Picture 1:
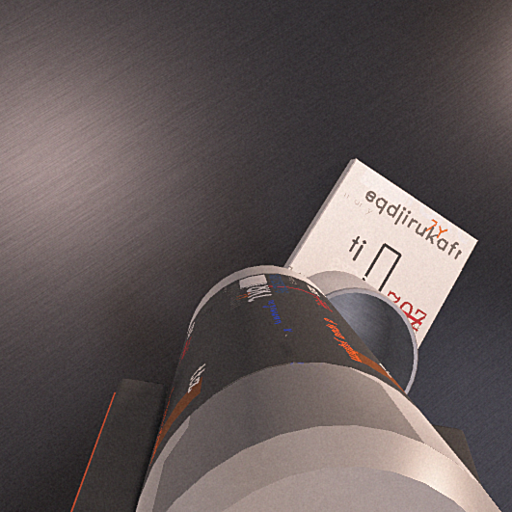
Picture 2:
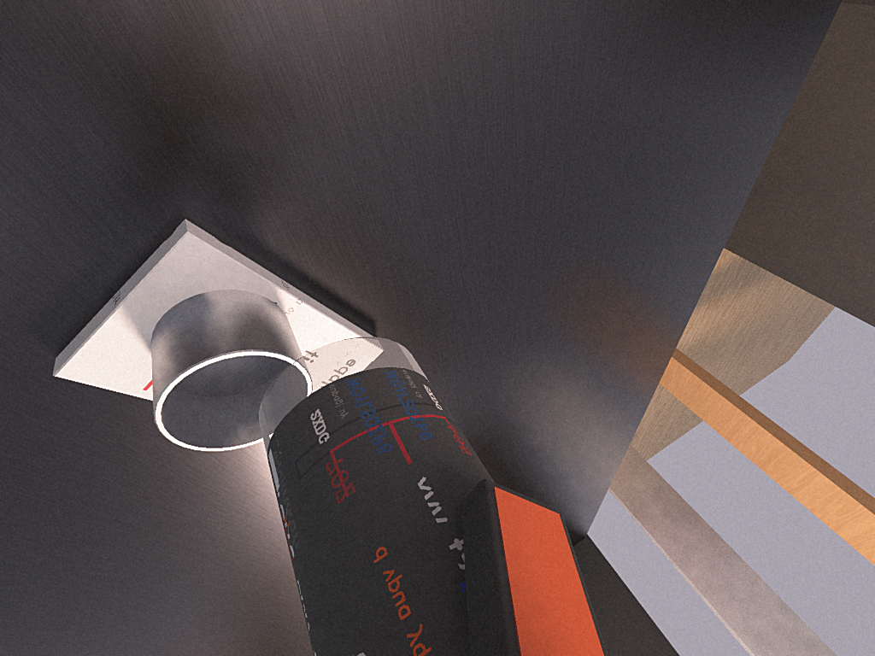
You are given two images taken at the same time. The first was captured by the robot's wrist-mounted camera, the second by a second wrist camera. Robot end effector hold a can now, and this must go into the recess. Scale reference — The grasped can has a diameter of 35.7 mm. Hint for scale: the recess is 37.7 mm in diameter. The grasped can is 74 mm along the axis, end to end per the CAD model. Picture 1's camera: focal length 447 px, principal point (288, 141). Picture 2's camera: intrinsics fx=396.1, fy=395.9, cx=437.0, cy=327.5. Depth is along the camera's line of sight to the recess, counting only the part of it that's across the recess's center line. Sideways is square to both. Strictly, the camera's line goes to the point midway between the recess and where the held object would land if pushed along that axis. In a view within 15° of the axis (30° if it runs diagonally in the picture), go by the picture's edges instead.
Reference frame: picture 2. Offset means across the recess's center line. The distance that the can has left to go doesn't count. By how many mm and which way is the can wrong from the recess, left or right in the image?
23.3 mm right
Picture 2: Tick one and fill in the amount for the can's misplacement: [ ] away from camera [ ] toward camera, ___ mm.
Toward camera, 23.0 mm
